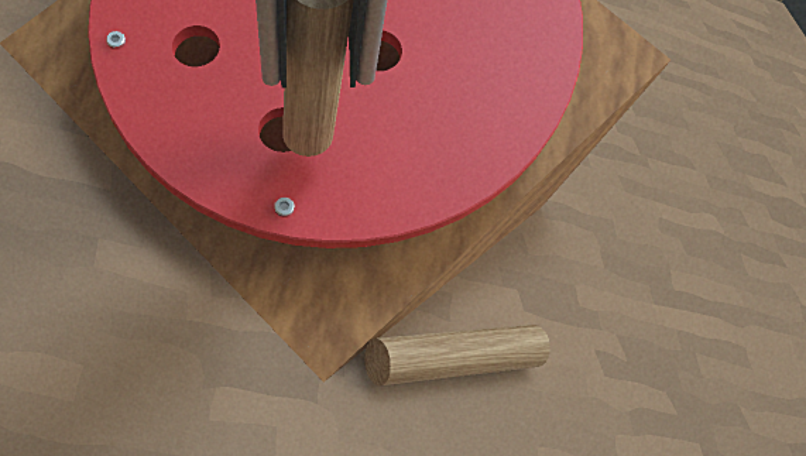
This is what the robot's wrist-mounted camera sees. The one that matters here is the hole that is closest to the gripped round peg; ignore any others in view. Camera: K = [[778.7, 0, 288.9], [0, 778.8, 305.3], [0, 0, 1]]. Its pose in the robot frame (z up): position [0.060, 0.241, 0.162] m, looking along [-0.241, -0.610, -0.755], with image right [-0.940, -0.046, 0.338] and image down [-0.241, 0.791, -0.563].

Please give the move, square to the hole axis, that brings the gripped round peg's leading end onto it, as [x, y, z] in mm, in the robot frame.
[7.0, -5.4, -0.3]
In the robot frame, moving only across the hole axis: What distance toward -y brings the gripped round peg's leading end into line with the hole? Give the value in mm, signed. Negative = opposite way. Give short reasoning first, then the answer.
Move to the right ≈ -6.3 mm, along [-0.94, -0.05, 0.35]
Move further from the camera ≈ 6.1 mm, along [0.17, -0.93, 0.32]
y: -6.3 × -0.05 + 6.1 × -0.93 = -5.4 mm
=> 5.4
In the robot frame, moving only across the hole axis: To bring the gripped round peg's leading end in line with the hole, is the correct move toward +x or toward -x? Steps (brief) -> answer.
Move to the right ≈ -6.3 mm, along [-0.94, -0.05, 0.35]
Move further from the camera ≈ 6.1 mm, along [0.17, -0.93, 0.32]
x: -6.3 × -0.94 + 6.1 × 0.17 = 7.0 mm
=> +x
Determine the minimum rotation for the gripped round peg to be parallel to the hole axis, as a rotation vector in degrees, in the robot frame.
[-1, 2, 0]
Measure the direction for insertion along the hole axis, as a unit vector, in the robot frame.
[-0.31, -0.36, -0.88]
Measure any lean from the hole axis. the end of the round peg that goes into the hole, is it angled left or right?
left
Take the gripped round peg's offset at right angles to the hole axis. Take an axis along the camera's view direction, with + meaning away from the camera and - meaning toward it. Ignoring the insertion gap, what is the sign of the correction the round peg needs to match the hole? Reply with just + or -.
+
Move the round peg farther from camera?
Yes
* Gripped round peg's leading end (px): (308, 133)
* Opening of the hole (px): (283, 129)
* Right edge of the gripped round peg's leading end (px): (333, 133)
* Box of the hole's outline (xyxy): [258, 107, 308, 152]
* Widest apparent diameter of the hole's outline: 50 px
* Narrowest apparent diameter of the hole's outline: 44 px
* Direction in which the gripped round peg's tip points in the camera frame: [-0.02, 0.30, 0.95]
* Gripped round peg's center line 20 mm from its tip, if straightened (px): (309, 89)
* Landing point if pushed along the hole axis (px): (307, 150)
